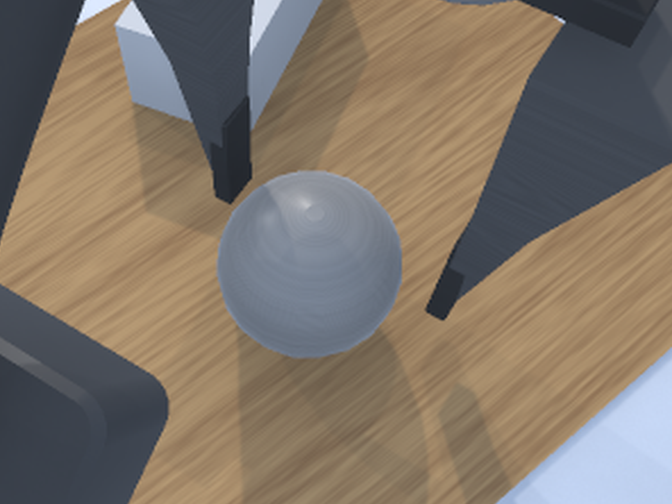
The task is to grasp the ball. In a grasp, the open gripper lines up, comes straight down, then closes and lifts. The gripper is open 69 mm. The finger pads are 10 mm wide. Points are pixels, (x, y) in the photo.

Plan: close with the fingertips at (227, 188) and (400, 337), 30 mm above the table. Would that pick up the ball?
Yes.
